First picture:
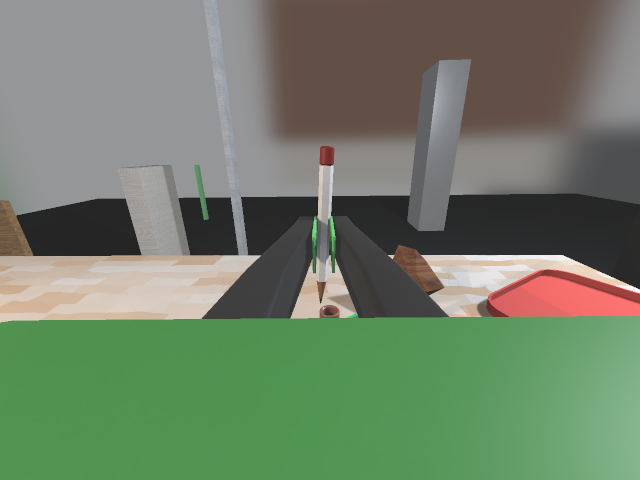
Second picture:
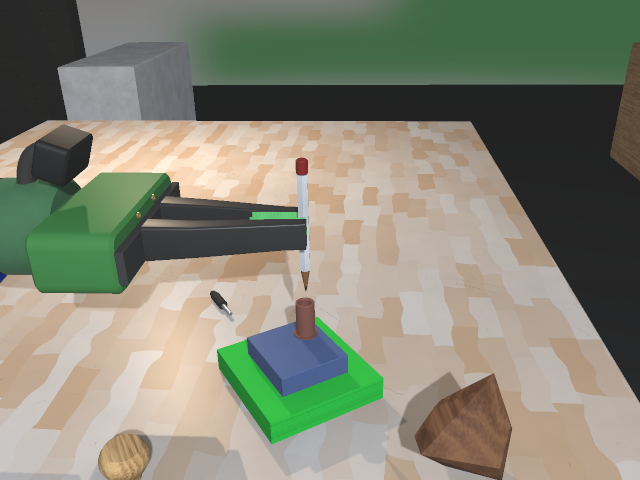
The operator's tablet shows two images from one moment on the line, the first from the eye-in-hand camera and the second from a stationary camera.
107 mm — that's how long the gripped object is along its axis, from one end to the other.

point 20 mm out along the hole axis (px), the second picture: (304, 279)
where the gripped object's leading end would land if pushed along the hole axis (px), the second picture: (306, 297)
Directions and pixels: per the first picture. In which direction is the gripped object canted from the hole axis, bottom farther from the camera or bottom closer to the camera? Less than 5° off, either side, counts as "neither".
neither
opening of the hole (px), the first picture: (329, 310)
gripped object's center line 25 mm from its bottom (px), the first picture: (321, 272)
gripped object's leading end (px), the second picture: (305, 290)
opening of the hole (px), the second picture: (304, 302)
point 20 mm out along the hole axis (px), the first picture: (329, 286)
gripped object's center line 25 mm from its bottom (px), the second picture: (305, 263)
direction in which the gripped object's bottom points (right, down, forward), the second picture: [0.02, 0.88, 0.48]
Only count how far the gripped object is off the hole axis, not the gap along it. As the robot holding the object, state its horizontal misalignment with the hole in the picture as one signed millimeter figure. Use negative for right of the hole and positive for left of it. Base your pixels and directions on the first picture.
+6.5 mm
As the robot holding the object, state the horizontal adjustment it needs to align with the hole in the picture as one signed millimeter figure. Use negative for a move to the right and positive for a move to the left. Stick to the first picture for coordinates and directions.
-6.5 mm
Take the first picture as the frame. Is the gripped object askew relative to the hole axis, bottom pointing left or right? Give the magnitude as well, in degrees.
3.0° left
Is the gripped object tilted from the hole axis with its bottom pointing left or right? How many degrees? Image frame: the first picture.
3.0° left
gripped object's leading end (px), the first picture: (320, 303)
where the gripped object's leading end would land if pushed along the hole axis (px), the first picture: (320, 310)
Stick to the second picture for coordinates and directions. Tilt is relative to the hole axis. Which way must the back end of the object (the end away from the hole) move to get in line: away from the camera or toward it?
Away from the camera
